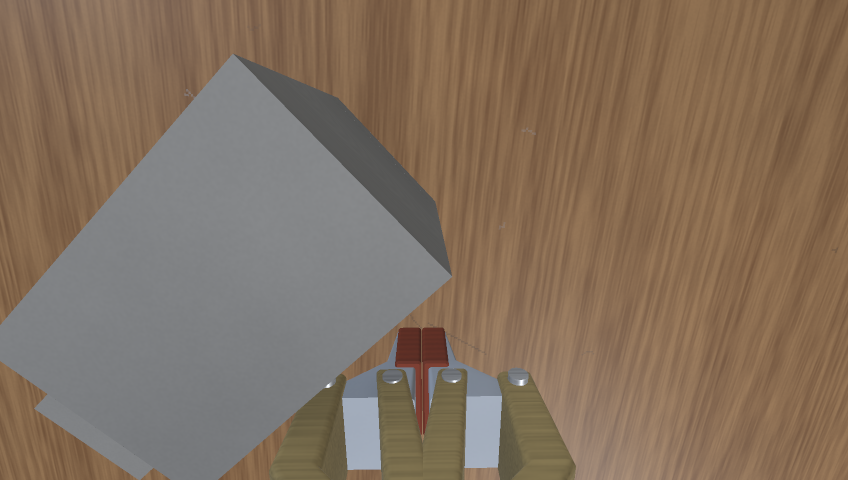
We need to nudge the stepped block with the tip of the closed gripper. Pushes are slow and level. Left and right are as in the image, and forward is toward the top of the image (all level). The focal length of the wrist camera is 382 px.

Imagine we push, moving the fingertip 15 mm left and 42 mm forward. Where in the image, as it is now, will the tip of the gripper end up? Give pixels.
[364, 223]

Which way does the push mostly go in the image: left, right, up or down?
up

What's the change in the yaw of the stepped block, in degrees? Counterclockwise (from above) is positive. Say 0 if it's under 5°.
26

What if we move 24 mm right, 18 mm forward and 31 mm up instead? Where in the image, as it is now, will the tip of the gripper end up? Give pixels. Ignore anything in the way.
[537, 372]
